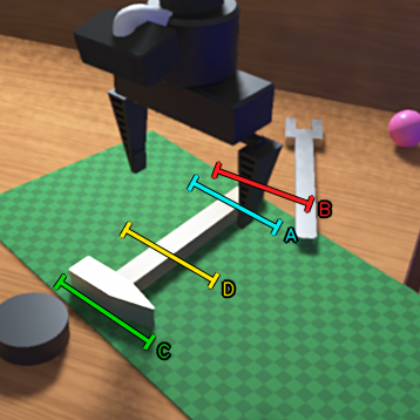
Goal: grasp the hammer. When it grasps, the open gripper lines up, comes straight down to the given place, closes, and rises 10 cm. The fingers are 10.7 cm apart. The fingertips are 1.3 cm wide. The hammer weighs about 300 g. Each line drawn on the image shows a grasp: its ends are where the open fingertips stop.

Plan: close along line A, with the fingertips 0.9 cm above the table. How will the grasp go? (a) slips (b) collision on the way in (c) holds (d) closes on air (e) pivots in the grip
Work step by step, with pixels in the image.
Open fingertips: [193, 182] and [276, 227]
Way in: clear.
The fingers overlap it by 0.7 cm from their tips.
Width at the pads: 2.0 cm
Once gripped, the pads press on it head-on.
Weight: about 300 g
Center of mass: [121, 282], 15.5 cm horizontally from the middle of where it's gripped
That's more twist than the pads can resist.
Answer: e
